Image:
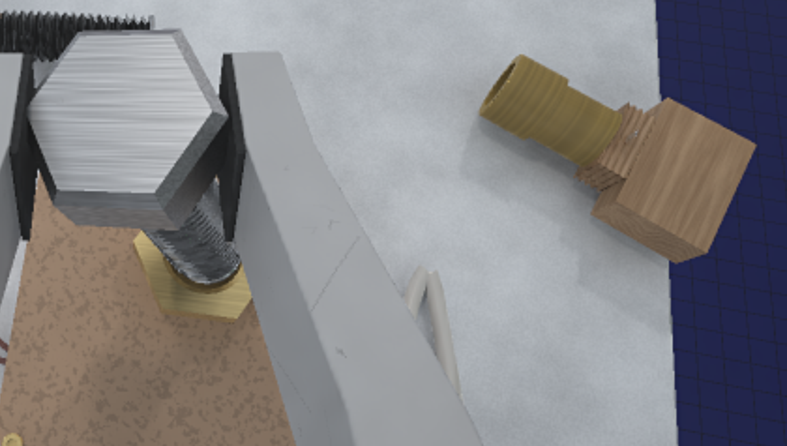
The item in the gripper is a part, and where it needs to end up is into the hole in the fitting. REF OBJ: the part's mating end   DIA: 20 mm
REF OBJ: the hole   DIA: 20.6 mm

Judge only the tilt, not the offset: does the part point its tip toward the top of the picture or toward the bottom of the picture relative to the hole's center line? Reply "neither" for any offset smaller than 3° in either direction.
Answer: neither
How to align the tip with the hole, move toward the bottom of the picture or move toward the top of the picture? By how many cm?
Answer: Up, 0.02 cm
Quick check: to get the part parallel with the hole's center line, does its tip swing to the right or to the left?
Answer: Left
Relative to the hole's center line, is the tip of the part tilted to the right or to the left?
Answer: Right
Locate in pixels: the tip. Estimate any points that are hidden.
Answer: (207, 247)
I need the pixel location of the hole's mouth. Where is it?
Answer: (205, 250)
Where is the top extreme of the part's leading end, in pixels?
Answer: (205, 214)
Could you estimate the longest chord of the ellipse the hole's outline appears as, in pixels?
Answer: 78 px
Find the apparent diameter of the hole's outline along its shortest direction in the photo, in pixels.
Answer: 74 px
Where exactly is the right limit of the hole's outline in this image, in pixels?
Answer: (243, 249)
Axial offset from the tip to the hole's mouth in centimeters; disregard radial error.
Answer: Can't tell exactly when looking along the axis: probably 0.00 to 1.00 cm. A look from the side would settle it.
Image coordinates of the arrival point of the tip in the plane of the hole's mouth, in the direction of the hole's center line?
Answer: (205, 251)
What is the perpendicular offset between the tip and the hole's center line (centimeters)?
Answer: 0.03 cm
